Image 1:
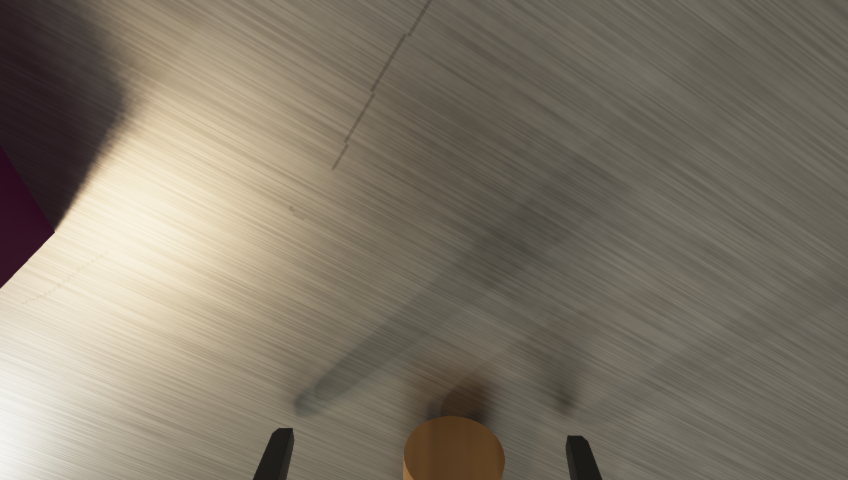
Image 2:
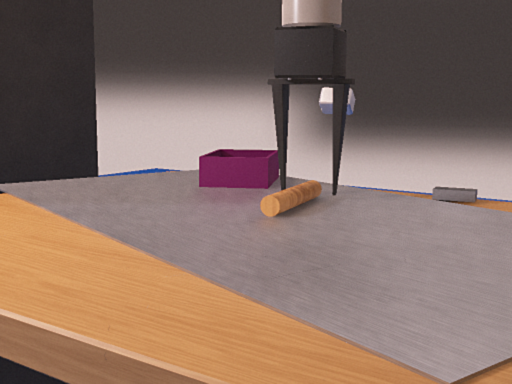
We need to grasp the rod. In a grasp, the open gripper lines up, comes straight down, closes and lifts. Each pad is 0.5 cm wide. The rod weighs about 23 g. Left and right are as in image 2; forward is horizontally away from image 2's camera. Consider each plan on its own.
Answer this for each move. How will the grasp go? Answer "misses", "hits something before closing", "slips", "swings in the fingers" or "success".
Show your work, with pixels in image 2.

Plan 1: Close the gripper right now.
Open fingertips: [285, 192] and [332, 195]
Their height above the table: 0.4 cm
Way in: clear.
The fingers overlap it by 1.5 cm from their tips.
Width at the pads: 1.9 cm
Once gripped, the pads press on it head-on.
Weight: about 23 g
Center of mass: [293, 196], 6.2 cm horizontally from the middle of where it's gripped
The pads can hold that.
Answer: success

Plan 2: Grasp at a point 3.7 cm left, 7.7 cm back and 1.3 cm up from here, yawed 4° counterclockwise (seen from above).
Open fingertips: [251, 191] and [305, 193]
Their height above the table: 1.7 cm
Way in: clear.
The fingers overlap it by 0.3 cm from their tips.
They meet a corner or a slope.
That's too steep for friction to hold.
Answer: slips
